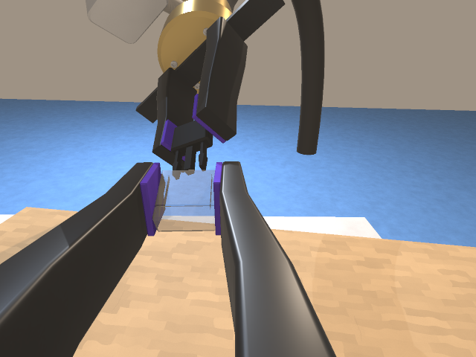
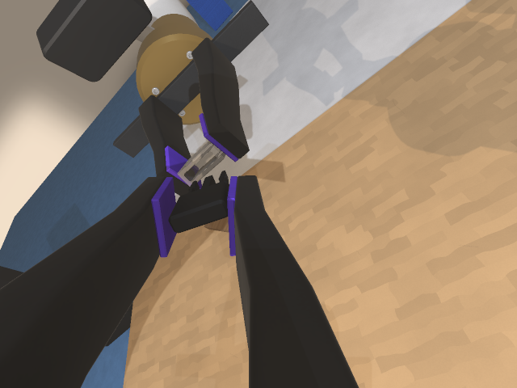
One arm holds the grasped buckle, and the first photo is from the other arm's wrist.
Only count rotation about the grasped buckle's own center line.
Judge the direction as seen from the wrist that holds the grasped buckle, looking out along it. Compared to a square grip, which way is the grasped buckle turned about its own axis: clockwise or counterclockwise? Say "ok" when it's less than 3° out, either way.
counterclockwise
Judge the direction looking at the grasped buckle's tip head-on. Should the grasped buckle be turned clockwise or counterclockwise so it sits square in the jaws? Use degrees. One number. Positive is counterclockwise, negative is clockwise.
19
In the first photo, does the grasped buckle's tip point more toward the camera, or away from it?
toward
